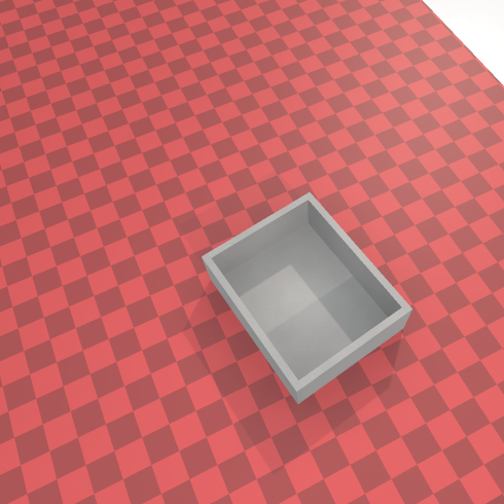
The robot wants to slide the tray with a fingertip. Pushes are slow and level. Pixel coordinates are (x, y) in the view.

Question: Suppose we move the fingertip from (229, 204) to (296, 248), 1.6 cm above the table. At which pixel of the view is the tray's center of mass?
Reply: (304, 295)

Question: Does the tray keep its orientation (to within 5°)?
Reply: No.
